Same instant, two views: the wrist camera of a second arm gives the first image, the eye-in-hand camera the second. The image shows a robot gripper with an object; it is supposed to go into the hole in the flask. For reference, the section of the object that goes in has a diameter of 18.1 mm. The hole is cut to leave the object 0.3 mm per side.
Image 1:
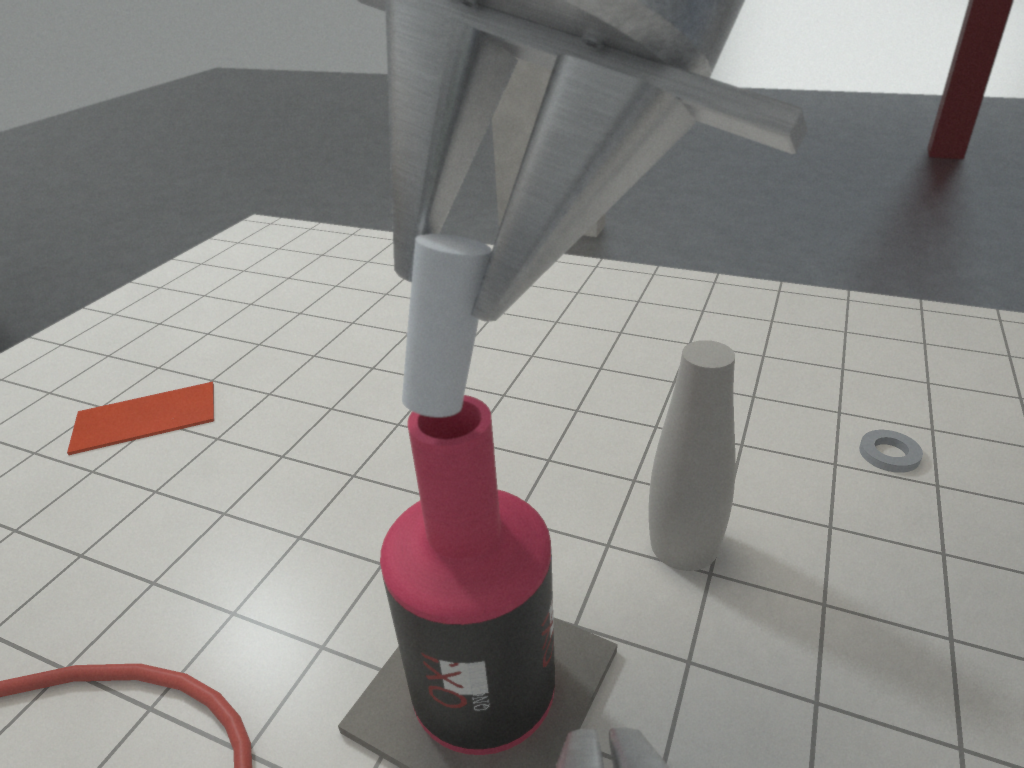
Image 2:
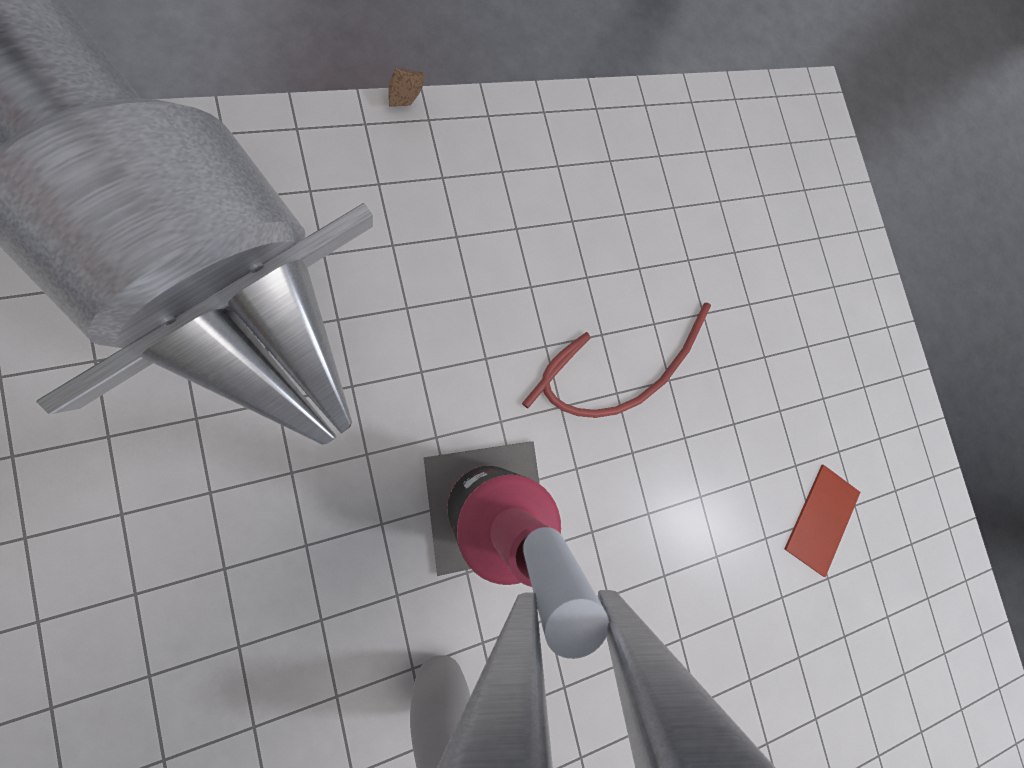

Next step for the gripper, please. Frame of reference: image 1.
Tilt the object's tail end 14.1° to the left and 8.7° nearer to the camera, pivoting on its tip. Shift the object 4 mm to the right and 4 mm further from the camera. Then push it straight in.
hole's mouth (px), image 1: (449, 418)
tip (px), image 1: (432, 402)
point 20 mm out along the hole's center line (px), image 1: (442, 360)
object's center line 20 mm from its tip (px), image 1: (441, 335)
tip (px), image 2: (544, 546)
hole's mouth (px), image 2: (537, 556)
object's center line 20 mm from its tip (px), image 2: (556, 577)
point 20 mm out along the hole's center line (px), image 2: (552, 571)
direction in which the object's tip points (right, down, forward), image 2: [-0.14, -0.16, 0.98]
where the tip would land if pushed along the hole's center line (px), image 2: (537, 541)
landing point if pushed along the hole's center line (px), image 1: (435, 429)

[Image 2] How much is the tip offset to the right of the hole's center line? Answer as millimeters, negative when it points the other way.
0
